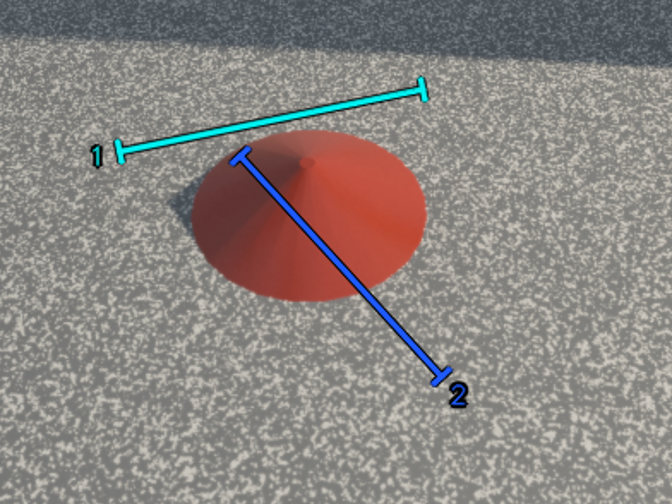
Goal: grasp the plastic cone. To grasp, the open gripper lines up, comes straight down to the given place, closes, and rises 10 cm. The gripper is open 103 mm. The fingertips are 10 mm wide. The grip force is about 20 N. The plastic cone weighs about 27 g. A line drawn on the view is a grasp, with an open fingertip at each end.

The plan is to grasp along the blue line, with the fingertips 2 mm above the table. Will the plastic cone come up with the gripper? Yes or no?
No
